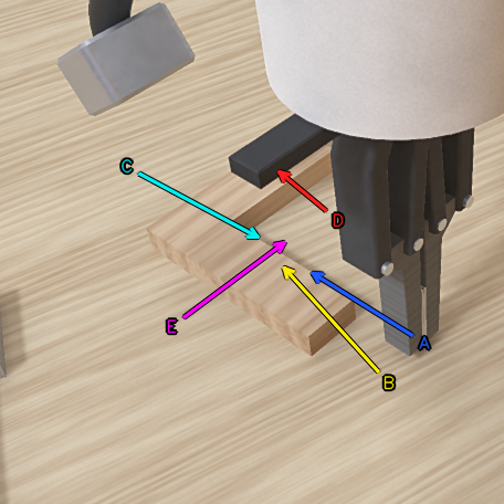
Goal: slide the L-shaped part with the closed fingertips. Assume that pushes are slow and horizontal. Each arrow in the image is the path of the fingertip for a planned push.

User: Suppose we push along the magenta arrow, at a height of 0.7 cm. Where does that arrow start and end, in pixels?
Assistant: From (184, 317) to (284, 242)

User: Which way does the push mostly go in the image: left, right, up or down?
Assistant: right

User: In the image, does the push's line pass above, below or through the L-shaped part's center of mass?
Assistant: Below it

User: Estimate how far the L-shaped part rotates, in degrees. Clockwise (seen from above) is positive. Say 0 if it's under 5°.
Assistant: -16
